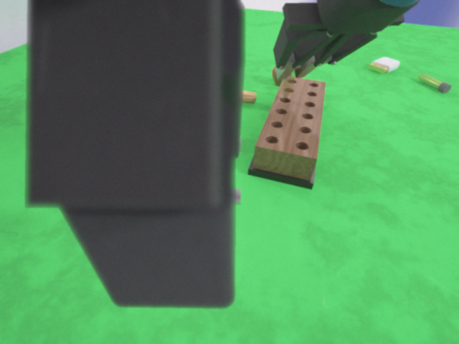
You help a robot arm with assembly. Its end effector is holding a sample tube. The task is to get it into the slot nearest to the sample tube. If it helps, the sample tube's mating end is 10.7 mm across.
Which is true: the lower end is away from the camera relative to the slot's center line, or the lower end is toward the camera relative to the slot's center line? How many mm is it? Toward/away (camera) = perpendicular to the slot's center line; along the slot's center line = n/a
Can't tell exactly from this view: probably between 7.0 mm toward and 3.0 mm away. I'd look again from closer, or from another side.
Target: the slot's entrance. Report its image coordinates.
[285, 100]
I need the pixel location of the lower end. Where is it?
[285, 97]
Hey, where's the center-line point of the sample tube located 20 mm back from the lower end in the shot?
[288, 79]
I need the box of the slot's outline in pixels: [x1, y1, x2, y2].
[280, 97, 290, 102]
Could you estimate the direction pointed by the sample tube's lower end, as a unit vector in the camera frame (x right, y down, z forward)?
[-0.04, 0.75, 0.67]
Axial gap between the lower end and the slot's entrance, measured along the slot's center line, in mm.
2.0 mm
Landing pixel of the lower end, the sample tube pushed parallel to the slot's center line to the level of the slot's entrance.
[285, 99]
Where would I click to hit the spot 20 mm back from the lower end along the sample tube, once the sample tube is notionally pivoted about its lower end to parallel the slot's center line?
[288, 79]
